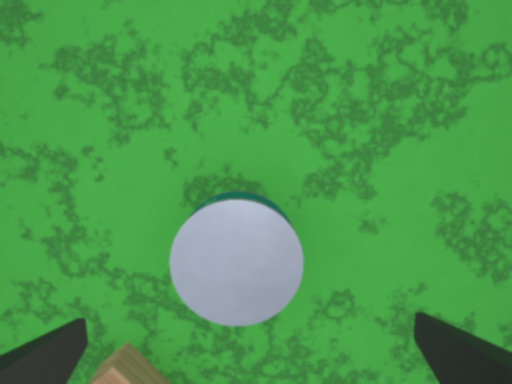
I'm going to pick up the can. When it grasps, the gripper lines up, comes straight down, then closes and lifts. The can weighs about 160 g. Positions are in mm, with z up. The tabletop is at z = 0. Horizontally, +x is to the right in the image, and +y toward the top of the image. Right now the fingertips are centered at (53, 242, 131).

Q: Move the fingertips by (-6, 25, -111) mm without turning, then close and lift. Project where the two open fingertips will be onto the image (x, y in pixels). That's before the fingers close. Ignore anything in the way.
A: (159, 193) and (323, 191)

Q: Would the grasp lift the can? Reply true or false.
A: false

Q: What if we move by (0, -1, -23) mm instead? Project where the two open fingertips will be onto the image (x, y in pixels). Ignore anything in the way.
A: (116, 298) and (384, 294)
